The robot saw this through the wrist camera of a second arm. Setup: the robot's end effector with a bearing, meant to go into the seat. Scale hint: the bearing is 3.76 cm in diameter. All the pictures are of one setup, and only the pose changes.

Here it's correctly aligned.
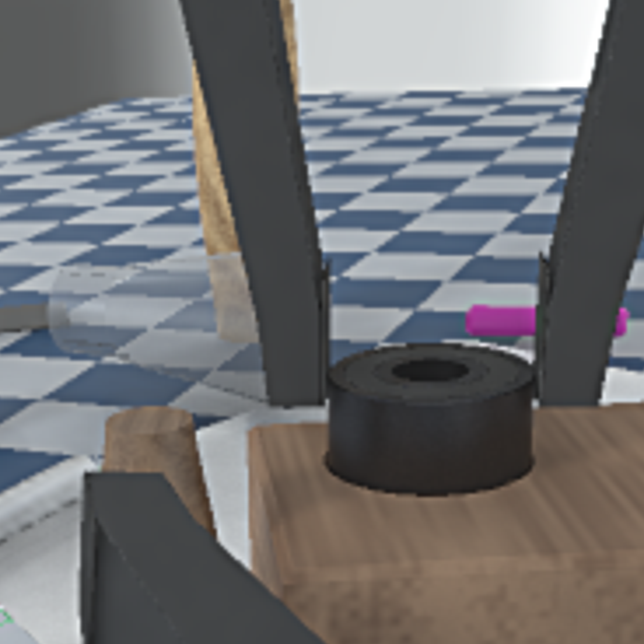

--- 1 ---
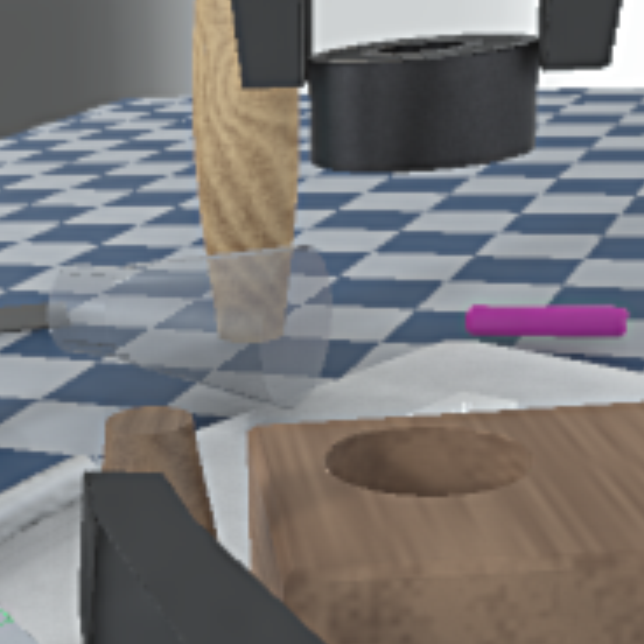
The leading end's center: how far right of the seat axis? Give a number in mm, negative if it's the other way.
-2.7
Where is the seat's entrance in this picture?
(427, 458)
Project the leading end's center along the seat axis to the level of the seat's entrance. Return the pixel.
(412, 465)

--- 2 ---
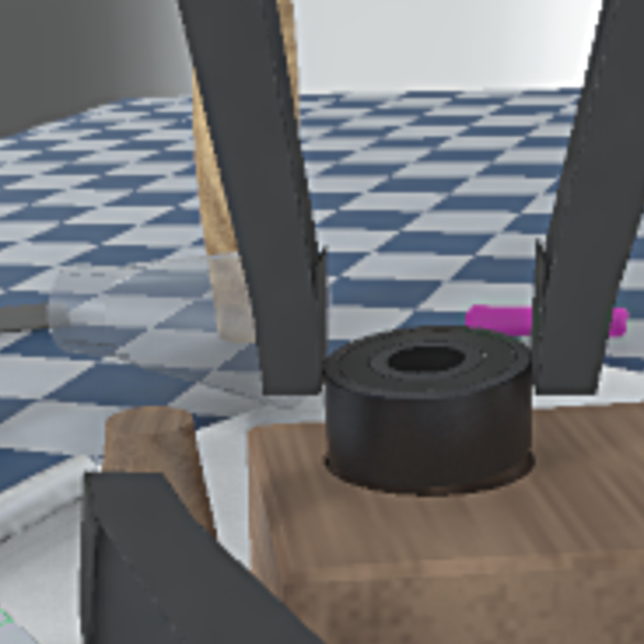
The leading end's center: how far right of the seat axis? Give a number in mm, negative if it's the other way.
-0.1
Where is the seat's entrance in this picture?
(427, 458)
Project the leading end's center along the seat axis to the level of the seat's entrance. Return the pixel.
(426, 458)

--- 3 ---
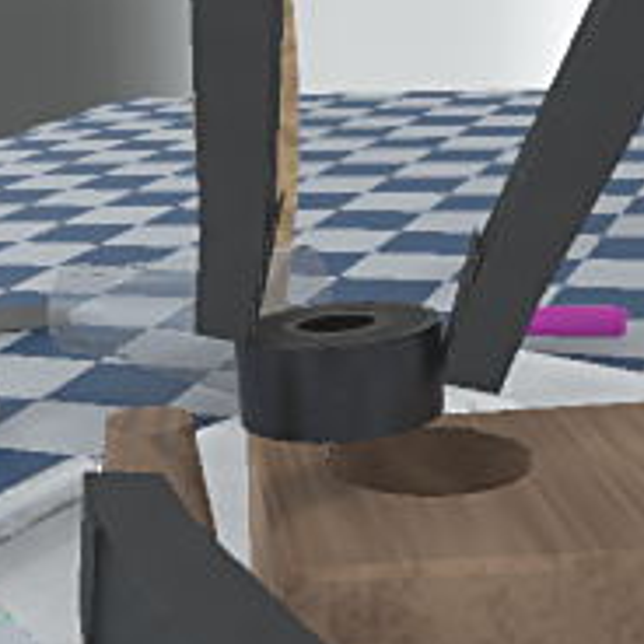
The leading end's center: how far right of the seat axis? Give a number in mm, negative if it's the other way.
-16.2
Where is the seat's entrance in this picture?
(427, 458)
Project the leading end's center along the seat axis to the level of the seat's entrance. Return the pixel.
(340, 465)

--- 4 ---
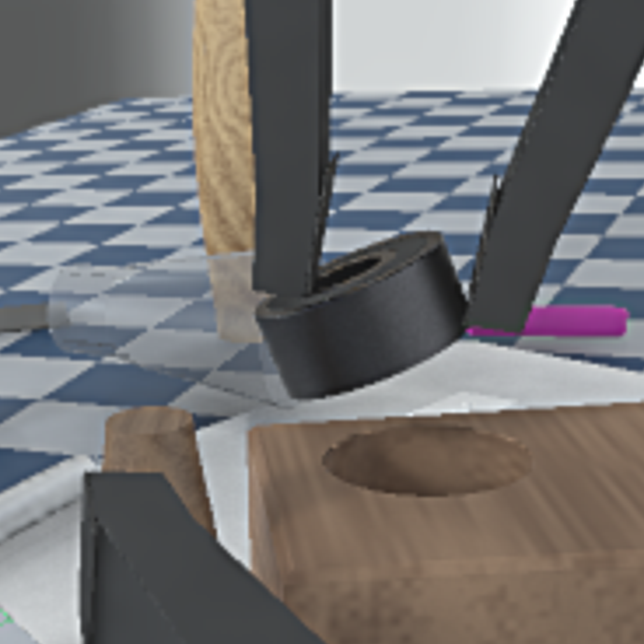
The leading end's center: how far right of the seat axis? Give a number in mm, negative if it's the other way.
-9.7
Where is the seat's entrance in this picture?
(427, 458)
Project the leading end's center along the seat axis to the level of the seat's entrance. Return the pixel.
(376, 442)

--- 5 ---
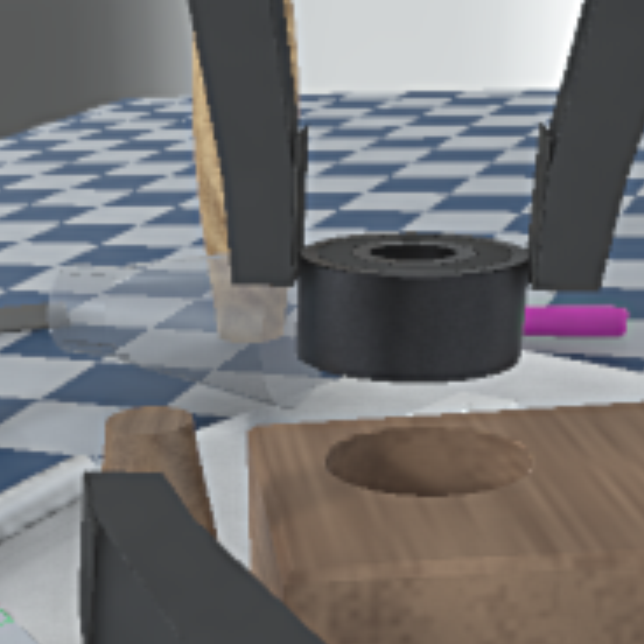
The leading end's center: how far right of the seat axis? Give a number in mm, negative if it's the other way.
-4.2
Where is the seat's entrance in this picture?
(427, 458)
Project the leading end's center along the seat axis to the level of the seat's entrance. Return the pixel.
(402, 497)

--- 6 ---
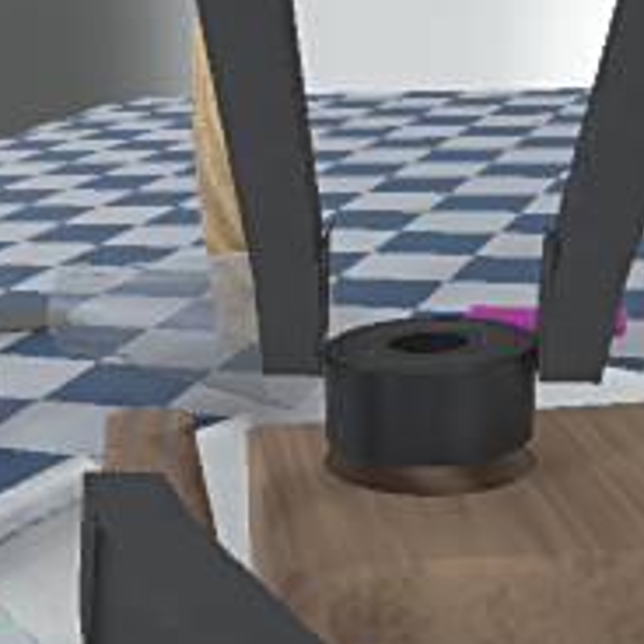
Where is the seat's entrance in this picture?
(427, 458)
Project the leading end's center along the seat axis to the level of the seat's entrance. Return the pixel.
(427, 465)

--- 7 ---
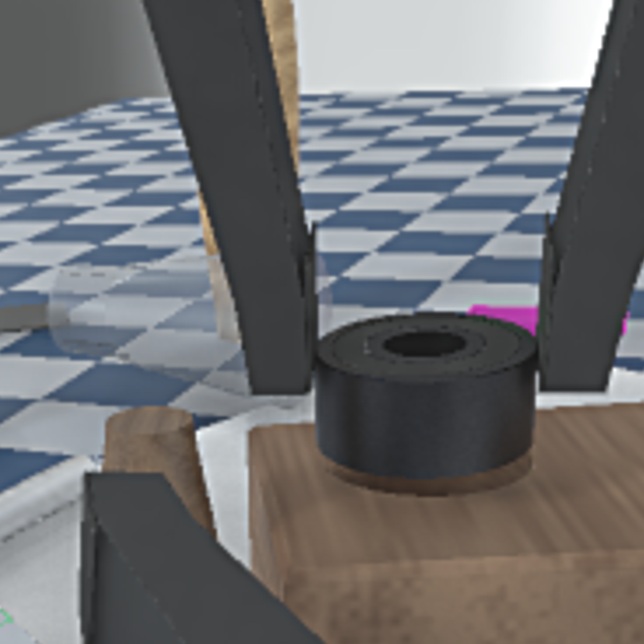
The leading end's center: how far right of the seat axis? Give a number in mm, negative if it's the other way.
-0.9
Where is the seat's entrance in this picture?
(427, 458)
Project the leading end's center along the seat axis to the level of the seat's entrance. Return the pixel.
(421, 491)
